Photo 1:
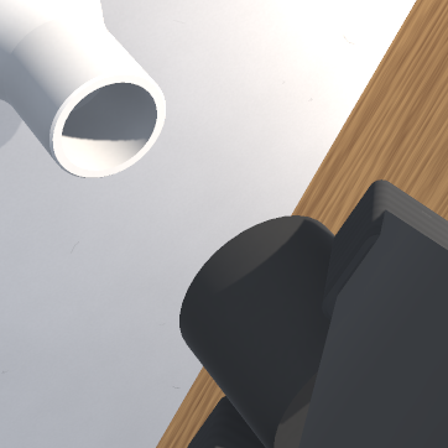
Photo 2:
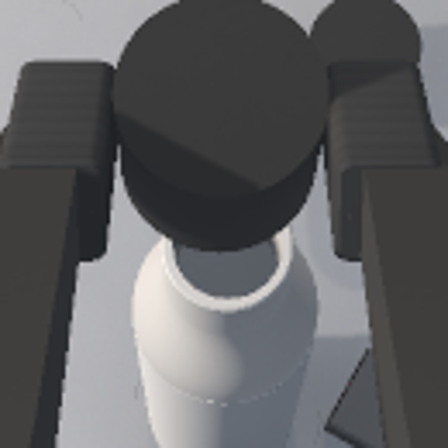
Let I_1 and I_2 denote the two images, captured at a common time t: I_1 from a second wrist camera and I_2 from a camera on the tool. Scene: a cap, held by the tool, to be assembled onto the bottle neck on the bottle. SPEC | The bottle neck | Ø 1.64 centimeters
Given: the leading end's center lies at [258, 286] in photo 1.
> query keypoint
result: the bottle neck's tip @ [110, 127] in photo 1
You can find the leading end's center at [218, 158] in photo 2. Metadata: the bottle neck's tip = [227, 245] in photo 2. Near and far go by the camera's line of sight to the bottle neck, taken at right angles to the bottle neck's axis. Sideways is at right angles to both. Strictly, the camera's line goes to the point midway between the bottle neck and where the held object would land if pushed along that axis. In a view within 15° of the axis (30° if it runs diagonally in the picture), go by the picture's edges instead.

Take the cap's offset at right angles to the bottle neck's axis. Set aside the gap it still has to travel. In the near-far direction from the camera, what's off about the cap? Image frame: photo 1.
It's too near the camera.

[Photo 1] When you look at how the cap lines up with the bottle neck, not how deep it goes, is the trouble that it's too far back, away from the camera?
No

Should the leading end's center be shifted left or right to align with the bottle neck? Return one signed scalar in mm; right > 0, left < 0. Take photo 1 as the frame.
-1.1
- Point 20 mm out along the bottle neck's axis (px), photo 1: [186, 217]
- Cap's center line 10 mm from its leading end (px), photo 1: [306, 343]
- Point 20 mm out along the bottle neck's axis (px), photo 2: [229, 198]
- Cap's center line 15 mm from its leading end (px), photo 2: [220, 109]
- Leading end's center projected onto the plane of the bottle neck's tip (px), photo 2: [217, 246]
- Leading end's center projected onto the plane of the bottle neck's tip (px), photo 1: [114, 119]
